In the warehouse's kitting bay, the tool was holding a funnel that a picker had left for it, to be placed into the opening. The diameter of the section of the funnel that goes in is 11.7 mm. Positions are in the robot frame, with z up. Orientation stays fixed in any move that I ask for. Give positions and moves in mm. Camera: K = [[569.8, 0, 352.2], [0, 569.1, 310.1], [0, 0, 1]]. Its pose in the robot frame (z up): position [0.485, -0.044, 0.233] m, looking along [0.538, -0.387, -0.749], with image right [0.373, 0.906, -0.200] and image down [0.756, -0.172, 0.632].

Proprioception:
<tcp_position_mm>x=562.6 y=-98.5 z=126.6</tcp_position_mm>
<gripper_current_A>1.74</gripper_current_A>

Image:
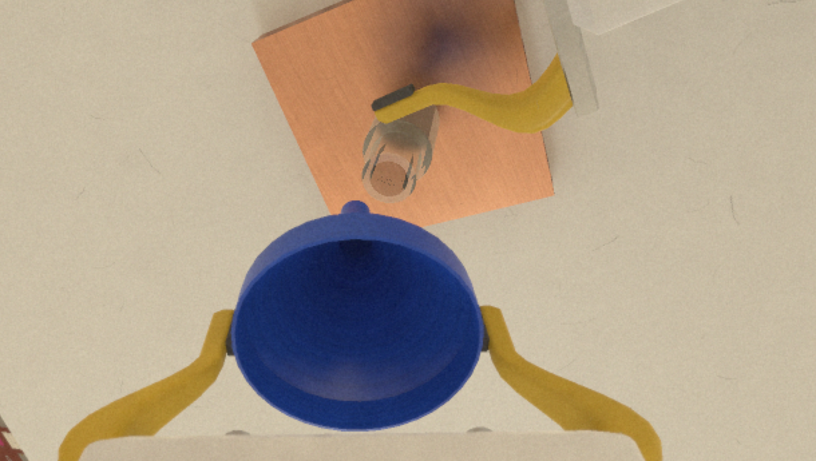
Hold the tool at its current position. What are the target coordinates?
x=562.6 y=-98.5 z=126.6

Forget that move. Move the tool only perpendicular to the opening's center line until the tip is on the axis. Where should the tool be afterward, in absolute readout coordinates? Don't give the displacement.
x=561.3 y=-89.4 z=126.6
